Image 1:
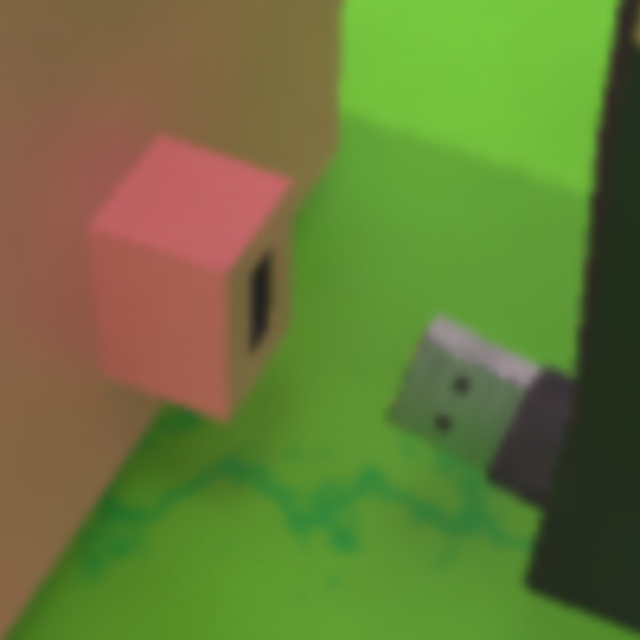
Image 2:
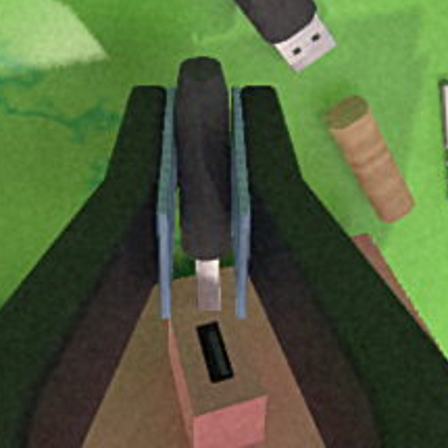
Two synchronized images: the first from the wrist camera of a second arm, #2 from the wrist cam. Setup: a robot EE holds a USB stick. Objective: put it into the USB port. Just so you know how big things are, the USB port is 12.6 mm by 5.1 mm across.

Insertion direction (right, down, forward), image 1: [-0.91, -0.33, 0.25]
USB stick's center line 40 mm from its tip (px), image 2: (201, 109)
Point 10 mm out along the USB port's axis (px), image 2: (215, 319)
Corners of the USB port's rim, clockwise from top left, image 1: (271, 244), (270, 328), (248, 360), (248, 276)

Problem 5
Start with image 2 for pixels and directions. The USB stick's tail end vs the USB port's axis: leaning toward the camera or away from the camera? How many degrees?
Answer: Away, 10.9°

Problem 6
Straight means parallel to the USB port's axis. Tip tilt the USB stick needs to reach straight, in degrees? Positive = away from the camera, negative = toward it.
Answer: +10.9°

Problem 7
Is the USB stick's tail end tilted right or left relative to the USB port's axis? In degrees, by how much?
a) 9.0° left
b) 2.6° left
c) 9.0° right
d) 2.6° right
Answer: b

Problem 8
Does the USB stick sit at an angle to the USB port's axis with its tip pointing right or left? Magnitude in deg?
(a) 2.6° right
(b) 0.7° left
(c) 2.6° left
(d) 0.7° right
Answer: a

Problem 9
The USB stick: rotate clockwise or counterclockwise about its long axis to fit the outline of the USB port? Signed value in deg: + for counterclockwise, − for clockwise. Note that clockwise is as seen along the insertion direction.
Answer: +15.8

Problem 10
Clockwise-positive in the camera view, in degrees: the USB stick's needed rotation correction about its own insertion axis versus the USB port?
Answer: -15.8°
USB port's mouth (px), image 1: (259, 303)
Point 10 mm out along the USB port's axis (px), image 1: (347, 334)

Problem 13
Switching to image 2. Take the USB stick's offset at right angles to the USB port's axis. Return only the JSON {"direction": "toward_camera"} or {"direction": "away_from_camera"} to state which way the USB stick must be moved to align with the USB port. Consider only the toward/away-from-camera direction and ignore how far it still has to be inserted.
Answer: {"direction": "toward_camera"}

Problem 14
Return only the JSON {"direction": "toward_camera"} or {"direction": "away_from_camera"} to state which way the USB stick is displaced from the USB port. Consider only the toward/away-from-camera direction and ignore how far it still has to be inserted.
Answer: {"direction": "away_from_camera"}
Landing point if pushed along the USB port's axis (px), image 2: (208, 341)
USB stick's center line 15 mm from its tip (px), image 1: (540, 435)
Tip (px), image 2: (208, 287)
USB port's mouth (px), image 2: (214, 351)
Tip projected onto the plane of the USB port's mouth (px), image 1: (262, 314)
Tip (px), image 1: (410, 367)
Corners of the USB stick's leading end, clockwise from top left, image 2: (198, 266), (219, 266), (220, 311), (197, 311)

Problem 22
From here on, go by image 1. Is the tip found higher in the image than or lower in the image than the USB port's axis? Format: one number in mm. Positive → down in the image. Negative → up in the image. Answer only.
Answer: +1

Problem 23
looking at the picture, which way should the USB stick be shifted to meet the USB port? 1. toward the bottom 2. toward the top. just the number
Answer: 2

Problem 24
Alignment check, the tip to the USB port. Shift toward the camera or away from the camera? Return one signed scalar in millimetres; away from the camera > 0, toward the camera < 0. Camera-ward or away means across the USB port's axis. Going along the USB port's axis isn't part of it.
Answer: -2
